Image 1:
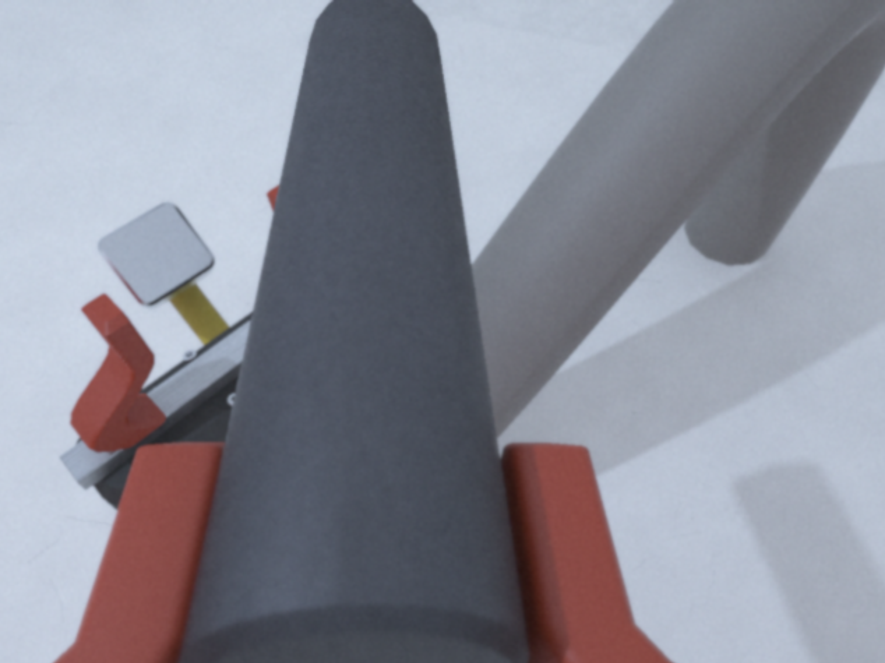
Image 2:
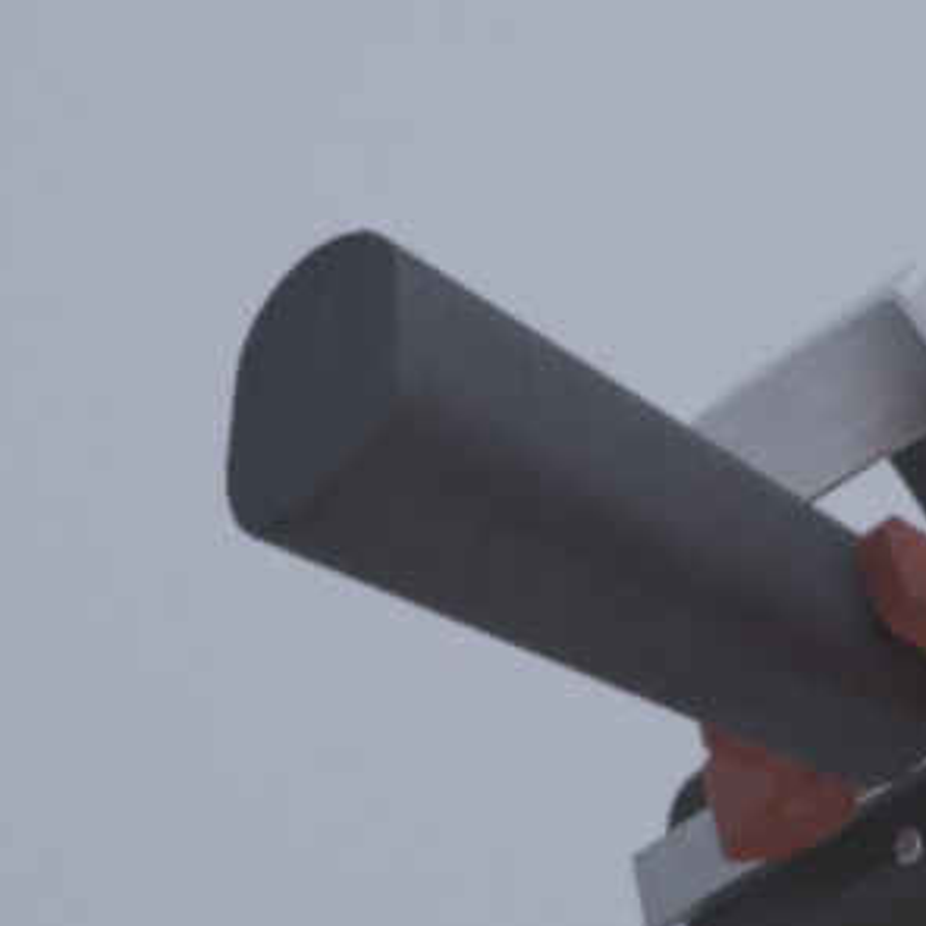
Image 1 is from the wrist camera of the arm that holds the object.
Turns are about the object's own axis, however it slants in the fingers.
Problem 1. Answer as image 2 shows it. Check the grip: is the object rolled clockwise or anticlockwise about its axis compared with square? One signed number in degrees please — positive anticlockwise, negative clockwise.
-6
